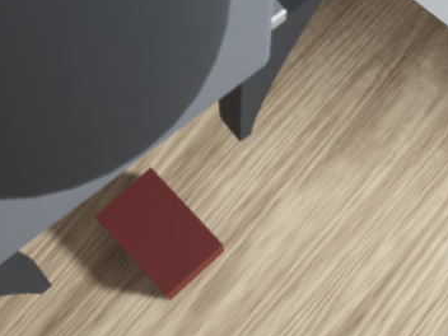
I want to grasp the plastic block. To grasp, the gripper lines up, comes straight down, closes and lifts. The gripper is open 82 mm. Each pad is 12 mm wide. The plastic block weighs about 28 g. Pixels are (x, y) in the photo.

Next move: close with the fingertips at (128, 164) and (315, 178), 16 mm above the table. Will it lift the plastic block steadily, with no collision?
No.
